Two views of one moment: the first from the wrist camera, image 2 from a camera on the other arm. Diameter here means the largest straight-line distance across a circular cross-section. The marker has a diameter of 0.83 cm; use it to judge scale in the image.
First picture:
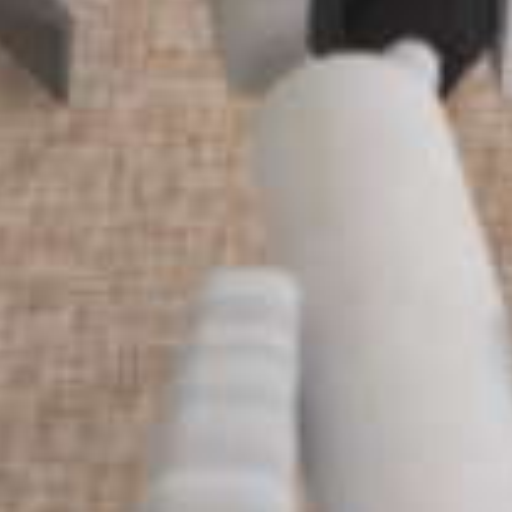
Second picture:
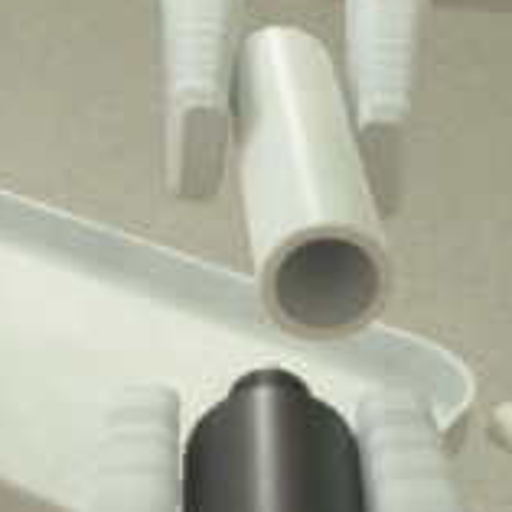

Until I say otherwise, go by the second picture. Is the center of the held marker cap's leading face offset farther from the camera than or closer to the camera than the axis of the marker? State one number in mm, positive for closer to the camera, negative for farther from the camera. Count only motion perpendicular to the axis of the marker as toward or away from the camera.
2.5
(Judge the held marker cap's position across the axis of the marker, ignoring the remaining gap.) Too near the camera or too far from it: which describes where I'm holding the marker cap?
Too near the camera.
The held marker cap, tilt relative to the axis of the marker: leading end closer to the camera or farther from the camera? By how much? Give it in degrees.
Farther, 0.6 degrees
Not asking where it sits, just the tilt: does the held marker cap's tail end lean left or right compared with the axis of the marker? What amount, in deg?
Left, 3.4 degrees
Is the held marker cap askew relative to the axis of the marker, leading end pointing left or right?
Right
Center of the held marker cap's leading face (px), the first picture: [346, 140]
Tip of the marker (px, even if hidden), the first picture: [415, 104]
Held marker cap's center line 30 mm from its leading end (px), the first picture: [413, 413]
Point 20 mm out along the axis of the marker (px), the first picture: [441, 260]
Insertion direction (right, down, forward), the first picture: [-0.04, -0.47, 0.88]
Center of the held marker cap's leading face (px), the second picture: [326, 283]
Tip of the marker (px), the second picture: [268, 371]
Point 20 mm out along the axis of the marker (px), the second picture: [264, 266]
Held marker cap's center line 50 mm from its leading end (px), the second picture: [280, 81]
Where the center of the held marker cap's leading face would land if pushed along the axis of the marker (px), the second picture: [332, 343]
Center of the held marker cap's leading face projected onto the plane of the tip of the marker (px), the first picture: [337, 61]
